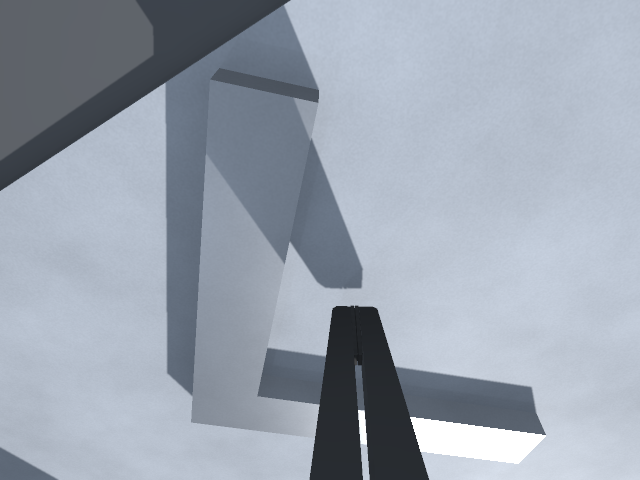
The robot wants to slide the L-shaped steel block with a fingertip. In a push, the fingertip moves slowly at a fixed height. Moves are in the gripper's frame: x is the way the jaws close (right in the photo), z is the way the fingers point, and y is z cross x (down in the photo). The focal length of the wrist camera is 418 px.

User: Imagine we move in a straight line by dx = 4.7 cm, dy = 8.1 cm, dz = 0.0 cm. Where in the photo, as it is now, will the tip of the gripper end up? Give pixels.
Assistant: (449, 439)

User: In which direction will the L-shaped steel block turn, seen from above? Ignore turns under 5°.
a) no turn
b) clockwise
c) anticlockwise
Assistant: b

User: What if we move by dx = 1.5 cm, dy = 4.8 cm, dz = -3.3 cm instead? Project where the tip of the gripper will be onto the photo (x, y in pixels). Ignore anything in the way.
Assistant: (396, 479)

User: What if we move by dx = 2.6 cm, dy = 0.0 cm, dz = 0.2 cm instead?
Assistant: (428, 306)

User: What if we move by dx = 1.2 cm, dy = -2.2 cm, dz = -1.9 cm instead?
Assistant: (405, 305)
